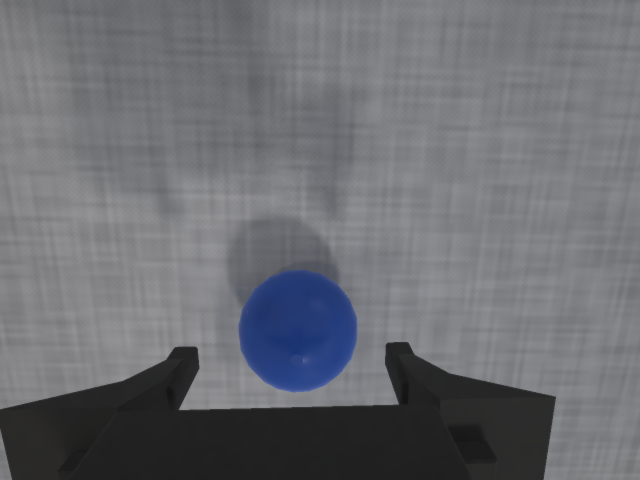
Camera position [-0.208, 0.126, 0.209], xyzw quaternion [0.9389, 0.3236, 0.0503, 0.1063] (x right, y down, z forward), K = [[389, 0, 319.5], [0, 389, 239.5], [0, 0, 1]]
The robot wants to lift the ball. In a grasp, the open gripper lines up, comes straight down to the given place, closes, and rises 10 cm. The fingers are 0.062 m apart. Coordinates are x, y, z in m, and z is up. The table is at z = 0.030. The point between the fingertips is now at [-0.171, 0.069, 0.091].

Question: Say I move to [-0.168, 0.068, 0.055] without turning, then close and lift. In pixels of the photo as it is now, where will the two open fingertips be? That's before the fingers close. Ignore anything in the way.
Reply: [226, 318] and [371, 316]

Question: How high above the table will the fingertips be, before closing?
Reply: 0.025 m

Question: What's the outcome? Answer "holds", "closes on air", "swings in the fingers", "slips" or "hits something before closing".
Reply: holds
